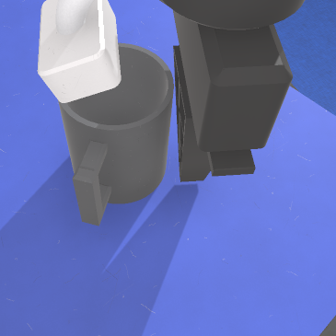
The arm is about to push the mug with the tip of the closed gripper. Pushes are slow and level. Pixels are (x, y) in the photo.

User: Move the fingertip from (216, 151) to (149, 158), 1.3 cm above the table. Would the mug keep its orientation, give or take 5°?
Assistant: Yes.
